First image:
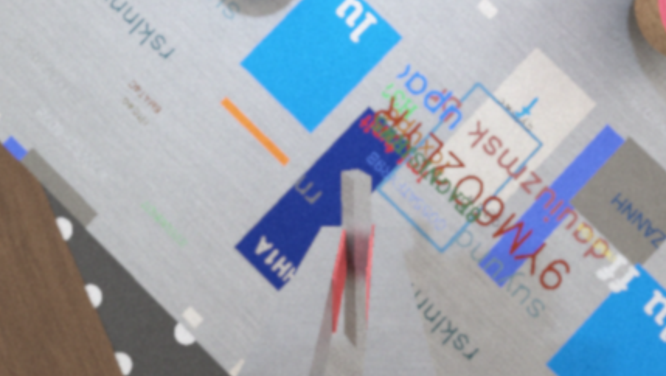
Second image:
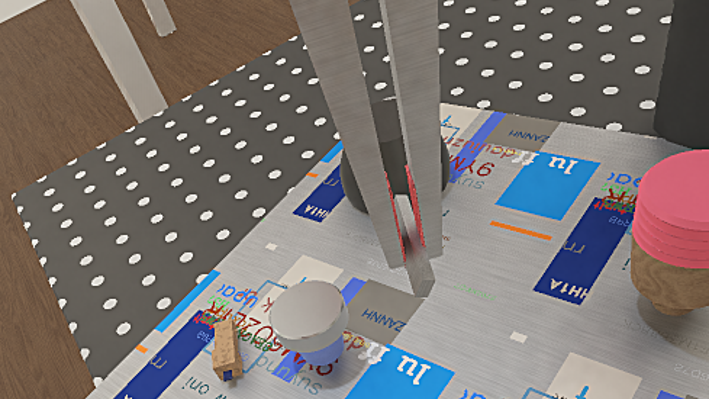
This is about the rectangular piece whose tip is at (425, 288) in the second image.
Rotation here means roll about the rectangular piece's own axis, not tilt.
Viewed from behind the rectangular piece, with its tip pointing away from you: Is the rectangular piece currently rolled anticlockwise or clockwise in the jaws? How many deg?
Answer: 25.2° anticlockwise

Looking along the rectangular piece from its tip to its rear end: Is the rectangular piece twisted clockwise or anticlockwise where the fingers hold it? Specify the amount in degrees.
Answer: 25.2° clockwise

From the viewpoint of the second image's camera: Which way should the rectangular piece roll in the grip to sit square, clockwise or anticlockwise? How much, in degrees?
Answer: 25.2° anticlockwise
